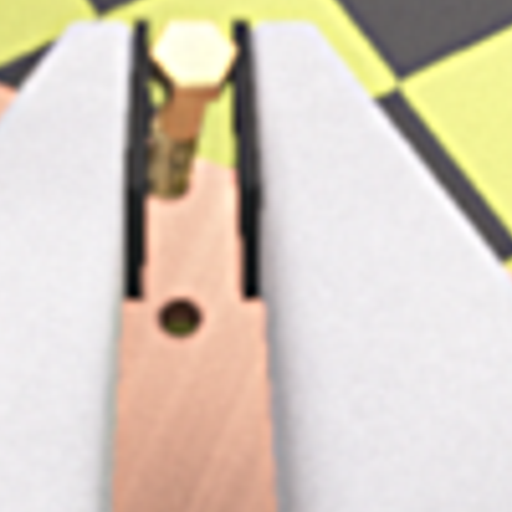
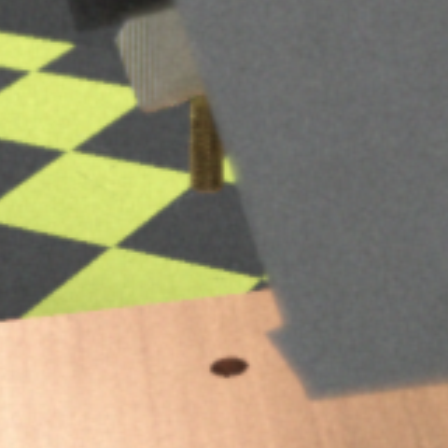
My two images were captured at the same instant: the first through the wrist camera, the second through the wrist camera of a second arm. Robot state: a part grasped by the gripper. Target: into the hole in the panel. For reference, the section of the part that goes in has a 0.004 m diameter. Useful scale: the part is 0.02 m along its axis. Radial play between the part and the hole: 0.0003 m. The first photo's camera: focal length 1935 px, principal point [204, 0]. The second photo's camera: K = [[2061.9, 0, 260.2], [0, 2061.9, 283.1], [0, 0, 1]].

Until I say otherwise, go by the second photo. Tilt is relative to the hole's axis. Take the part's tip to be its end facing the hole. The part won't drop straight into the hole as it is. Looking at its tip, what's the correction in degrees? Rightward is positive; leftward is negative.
+6°
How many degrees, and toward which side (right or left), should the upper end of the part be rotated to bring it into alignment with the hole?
6° to the left
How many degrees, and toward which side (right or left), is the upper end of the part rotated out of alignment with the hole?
6° to the right
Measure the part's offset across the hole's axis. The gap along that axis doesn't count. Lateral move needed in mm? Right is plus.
0.7 mm
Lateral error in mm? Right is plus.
-0.7 mm
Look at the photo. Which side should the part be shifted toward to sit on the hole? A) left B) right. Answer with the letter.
B
